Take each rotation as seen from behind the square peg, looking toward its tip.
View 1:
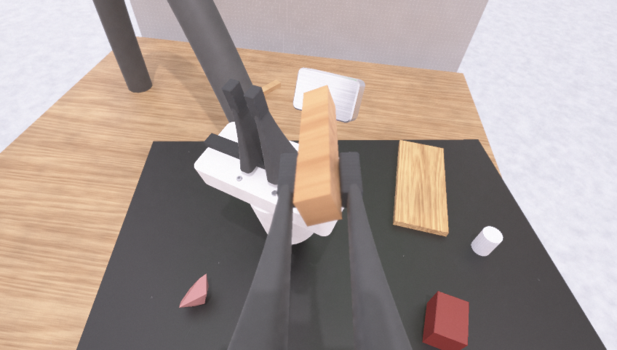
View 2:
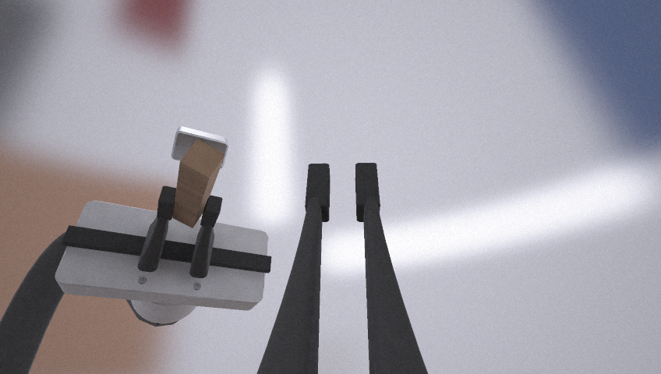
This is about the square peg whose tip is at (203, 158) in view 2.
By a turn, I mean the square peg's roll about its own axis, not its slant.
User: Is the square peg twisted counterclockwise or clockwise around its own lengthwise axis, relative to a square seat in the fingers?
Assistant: counterclockwise

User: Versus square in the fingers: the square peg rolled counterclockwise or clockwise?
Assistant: counterclockwise
